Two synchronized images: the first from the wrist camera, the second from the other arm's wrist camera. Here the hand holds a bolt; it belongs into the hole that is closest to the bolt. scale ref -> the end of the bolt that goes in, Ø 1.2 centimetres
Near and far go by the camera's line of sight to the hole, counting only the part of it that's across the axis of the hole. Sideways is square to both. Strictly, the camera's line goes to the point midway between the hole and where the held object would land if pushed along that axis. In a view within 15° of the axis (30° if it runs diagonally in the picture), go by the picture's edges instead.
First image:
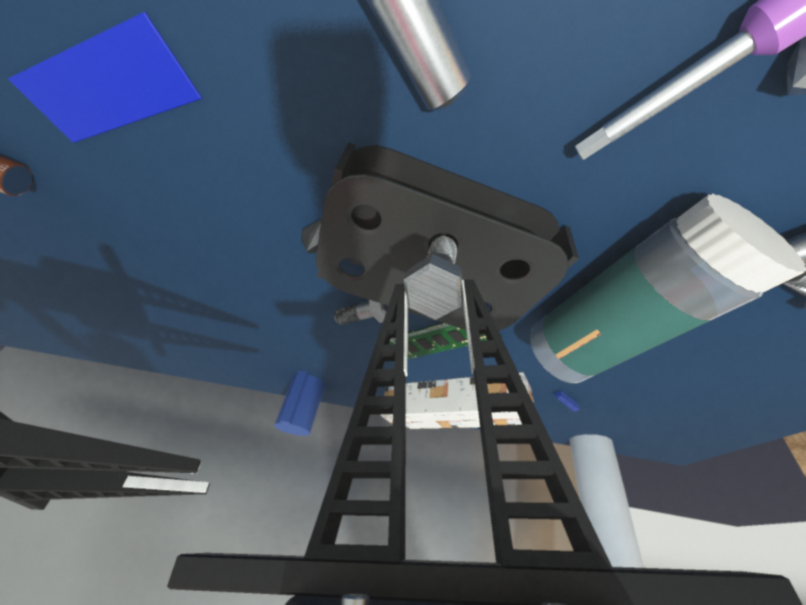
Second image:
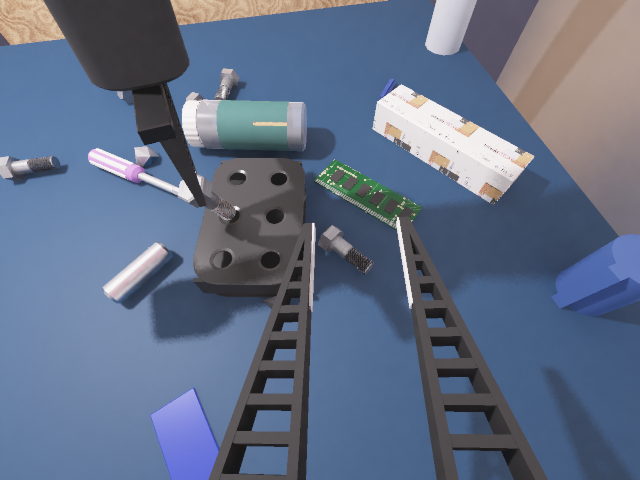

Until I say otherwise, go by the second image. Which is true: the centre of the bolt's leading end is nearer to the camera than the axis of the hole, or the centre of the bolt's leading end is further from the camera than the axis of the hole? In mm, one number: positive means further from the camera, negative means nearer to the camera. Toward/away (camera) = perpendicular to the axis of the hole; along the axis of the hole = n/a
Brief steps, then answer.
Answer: The second image: tip at (229, 213), hole at (230, 215)
The first image: tip at (443, 248), hole at (443, 246)
Let g be the gap along the axis, d the offset away from the second image's camera, and s the offset to the right in the second image
s ≈ -0.2 mm
In the second image it looks 1.6 mm out along the axis: 0.61 g + 0.79 d = 1.6
In the first image it looks 0.4 mm across the axis (right is positive): 0.99 d + 0.15 s = 0.4
Solving: g = 2.1 mm, d = 0.4 mm
So: 0.4

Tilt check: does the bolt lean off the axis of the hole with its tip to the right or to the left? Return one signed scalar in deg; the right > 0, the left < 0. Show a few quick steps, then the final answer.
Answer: Tip at (229, 213)
20 mm back along its center line: (212, 202)
If it were straight, that would be at (221, 197)
The difference has a component of 10.6 px to the left
At about 1.49 px/mm, that's 10.6 / 1.49 = 7.1 mm
Its rear end leans asin(7.1 / 20) = 21° that way, so its tip points to the right
So: 21

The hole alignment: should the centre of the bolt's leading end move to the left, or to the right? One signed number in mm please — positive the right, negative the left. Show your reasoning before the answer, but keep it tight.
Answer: Tip at (229, 213), hole at (230, 215)
Gap along the axis ≈ 2.1 mm
Pushed straight in, it lands at (230, 215)
Its miss has a component of 0.2 px to the left
Scale that way ≈ 1.36 px/mm
Offset = 0.2 / 1.36 = 0.1 mm
So: 0.1
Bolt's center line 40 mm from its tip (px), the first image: (433, 290)
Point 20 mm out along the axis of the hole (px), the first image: (440, 278)
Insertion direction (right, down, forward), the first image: [0.15, -0.77, 0.62]
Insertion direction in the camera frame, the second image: [0.01, 0.49, 0.87]
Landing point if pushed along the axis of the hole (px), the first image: (443, 245)
